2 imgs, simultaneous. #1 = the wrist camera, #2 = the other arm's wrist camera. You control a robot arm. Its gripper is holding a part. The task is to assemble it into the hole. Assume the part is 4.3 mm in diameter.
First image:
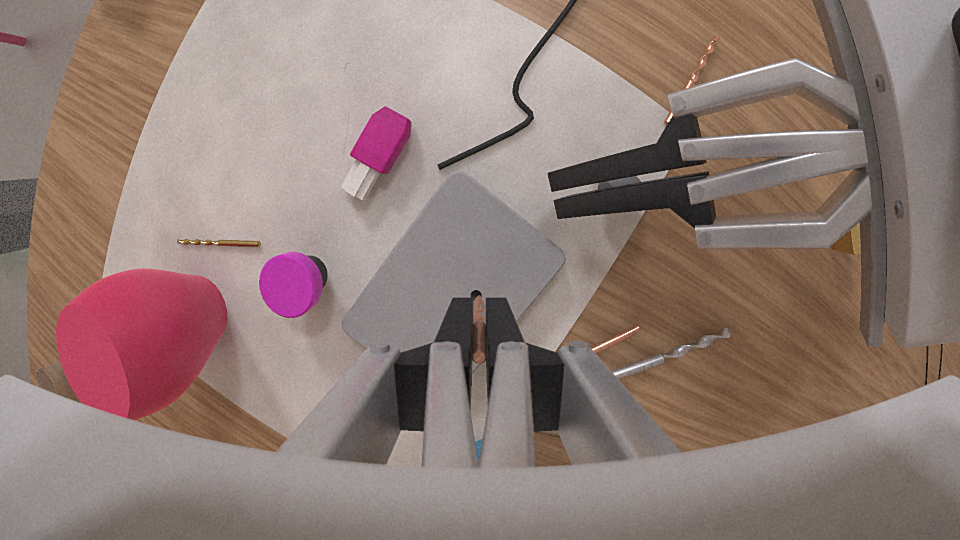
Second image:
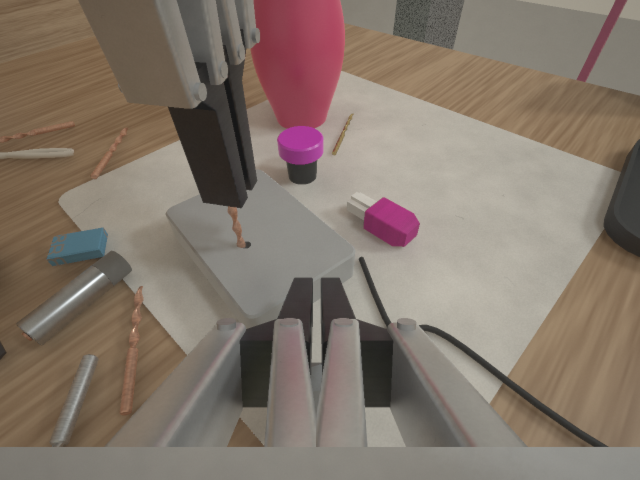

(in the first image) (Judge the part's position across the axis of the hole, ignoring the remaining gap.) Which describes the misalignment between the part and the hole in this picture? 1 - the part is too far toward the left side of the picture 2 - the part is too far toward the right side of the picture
2
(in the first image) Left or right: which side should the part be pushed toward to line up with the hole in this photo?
left
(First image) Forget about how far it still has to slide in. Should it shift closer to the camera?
Yes
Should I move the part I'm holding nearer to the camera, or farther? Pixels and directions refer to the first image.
I should move it nearer.
